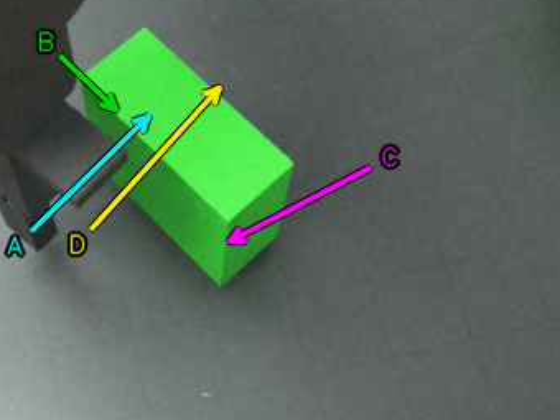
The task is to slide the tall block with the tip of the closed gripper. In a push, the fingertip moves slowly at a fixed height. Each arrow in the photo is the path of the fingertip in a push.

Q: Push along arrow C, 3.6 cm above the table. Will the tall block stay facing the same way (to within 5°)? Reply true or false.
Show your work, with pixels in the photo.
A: The push goes from (369, 168) to (230, 241).
In the photo, it goes mostly left.
The center of mass is at (184, 162). Projected to the push's height, it's at (184, 154).
The push's line passes below the center of mass.
Pushing left, below the center of mass, turns it clockwise.
Answer: false
